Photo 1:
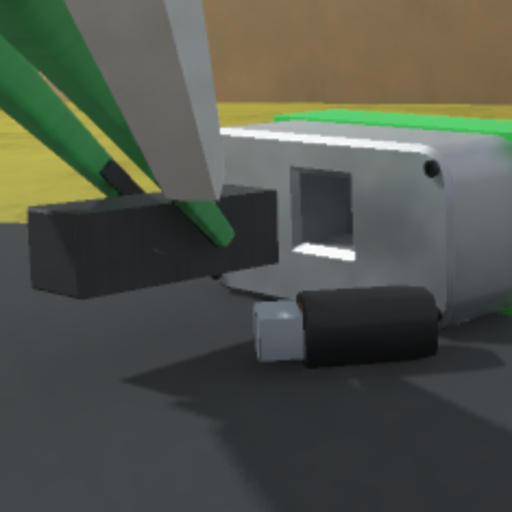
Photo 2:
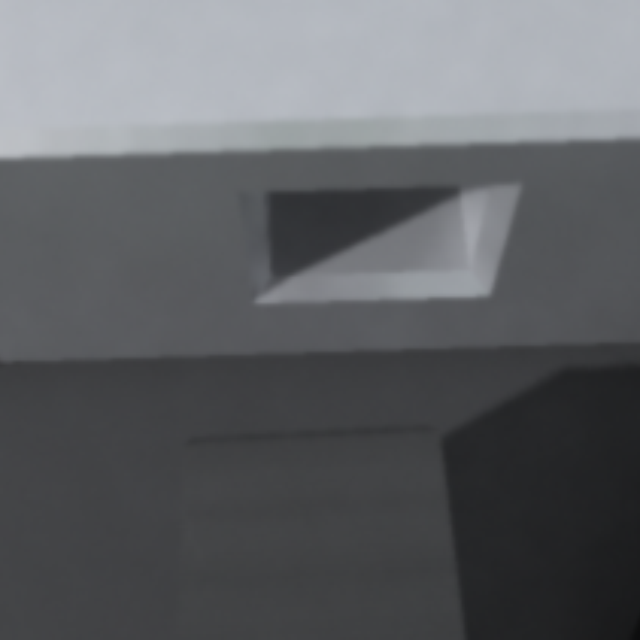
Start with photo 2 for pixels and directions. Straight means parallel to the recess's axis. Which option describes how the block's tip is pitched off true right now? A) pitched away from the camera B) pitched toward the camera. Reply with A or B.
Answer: A
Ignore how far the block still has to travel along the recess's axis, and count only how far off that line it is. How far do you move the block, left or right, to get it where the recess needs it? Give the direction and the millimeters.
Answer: 6 mm right
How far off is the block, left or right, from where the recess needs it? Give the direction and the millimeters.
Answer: 6 mm left
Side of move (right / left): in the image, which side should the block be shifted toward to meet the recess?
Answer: Right
